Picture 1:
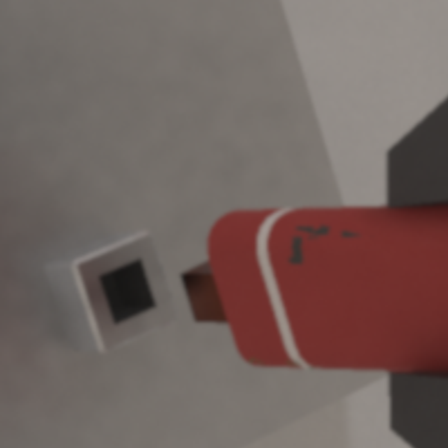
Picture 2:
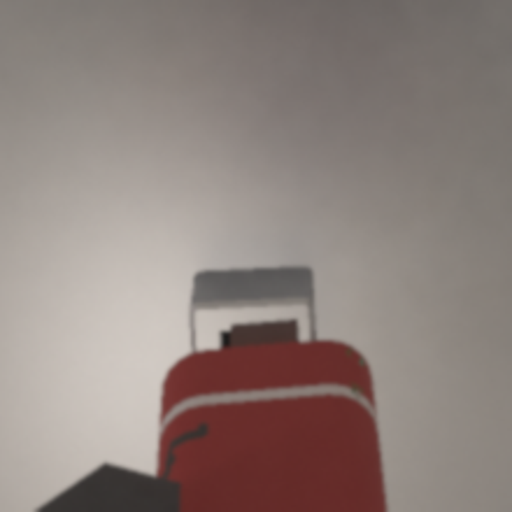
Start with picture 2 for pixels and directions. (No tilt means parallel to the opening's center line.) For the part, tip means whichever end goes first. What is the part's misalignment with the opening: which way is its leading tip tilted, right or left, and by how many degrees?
Left, 2 degrees
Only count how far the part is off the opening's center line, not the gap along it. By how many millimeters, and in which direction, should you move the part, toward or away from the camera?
4.3 mm away from the camera
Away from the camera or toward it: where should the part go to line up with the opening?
Away from it
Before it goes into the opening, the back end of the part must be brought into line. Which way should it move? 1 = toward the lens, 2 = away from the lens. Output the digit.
2
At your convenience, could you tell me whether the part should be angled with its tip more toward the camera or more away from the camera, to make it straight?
Toward
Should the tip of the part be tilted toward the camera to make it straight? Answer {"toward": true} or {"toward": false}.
{"toward": true}
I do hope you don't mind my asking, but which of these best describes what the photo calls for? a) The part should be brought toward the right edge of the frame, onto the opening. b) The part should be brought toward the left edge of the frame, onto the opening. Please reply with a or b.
b
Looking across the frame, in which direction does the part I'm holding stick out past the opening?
To the right.
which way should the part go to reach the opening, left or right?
left
